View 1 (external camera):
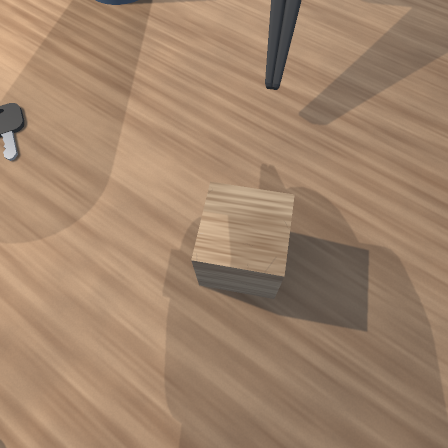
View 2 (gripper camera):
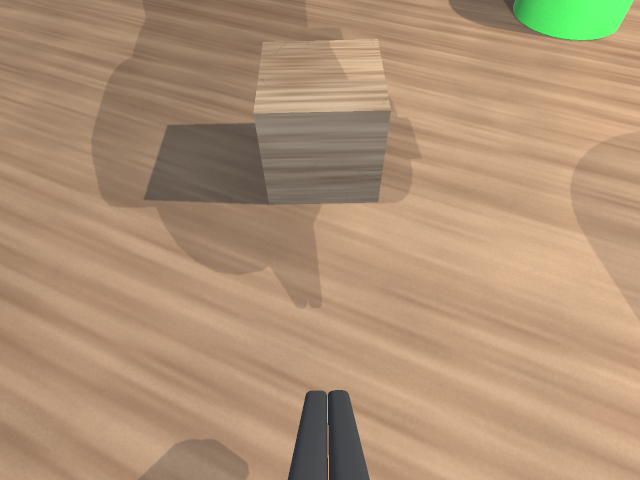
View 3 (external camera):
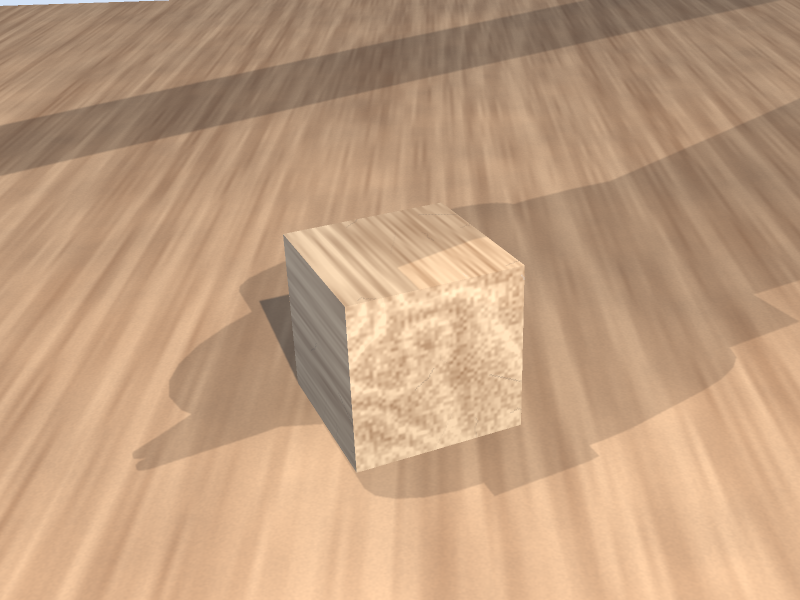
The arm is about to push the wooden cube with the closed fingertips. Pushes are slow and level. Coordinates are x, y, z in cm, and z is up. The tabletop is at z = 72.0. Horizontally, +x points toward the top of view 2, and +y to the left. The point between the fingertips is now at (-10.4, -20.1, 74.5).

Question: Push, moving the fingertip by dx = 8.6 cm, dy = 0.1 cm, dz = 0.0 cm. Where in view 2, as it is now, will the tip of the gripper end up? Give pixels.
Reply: (322, 137)

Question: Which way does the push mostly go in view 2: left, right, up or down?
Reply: up

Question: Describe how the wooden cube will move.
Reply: It slides along with almost no turn.

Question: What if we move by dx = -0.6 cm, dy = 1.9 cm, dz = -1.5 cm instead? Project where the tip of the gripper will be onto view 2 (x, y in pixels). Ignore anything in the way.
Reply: (246, 457)
